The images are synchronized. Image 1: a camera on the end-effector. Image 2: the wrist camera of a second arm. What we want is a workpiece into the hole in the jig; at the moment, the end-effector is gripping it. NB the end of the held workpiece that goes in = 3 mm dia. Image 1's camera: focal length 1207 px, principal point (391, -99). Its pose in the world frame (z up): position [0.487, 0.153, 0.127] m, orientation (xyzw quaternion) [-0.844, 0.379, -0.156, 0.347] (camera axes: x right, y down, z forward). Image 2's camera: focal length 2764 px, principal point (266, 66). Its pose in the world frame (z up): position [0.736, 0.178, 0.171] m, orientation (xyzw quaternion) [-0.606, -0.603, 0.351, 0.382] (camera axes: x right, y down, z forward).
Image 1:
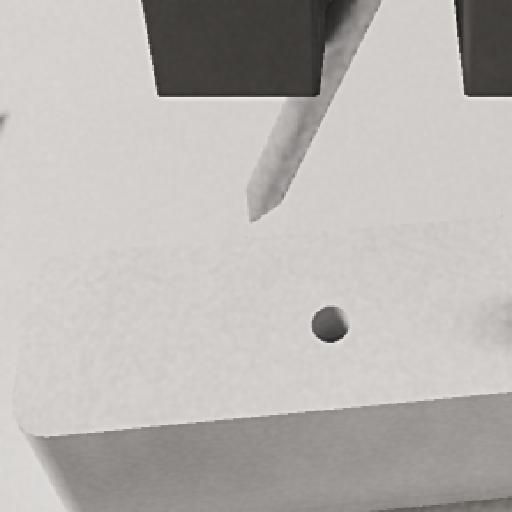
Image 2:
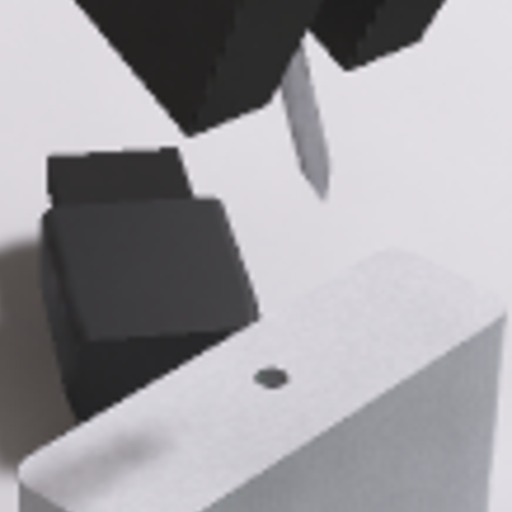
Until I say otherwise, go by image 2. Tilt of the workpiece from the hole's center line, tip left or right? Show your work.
Tip at (324, 200)
10 mm back along its center line: (304, 120)
If it were straight, that would be at (329, 104)
The difference has a component of 23.7 px left
At about 11.08 px/mm, that's 23.7 / 11.08 = 2.1 mm
Its top leans asin(2.1 / 10) = 12° that way, so its tip points right
=> Right

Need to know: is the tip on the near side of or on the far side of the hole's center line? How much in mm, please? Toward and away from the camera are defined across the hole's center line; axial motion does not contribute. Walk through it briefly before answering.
Image 2: tip at (324, 200), hole at (271, 378)
Image 1: tip at (251, 220), hole at (330, 324)
Let g be the gap along the axis, d the offset away from image 2's camera, and s the offset to the right in image 2
s ≈ 4.1 mm
In image 2 it looks 16.3 mm out along the axis: 0.83 g + 0.56 d - 0.01 s = 16.3
In image 1 it looks 8.2 mm out along the axis: 0.43 g - 0.56 d + 0.71 s = 8.2
Solving: g = 17.2 mm, d = 3.7 mm
=> Far side, 3.7 mm

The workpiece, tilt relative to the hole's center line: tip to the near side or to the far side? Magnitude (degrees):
Far side, 14°
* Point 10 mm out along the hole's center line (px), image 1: (326, 268)
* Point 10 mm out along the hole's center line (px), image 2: (275, 286)
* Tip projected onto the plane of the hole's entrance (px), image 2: (315, 358)
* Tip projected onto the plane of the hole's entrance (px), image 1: (267, 321)

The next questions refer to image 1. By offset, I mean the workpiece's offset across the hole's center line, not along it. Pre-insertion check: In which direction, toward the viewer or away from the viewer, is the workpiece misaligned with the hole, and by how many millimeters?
Away from the viewer, 1.2 mm
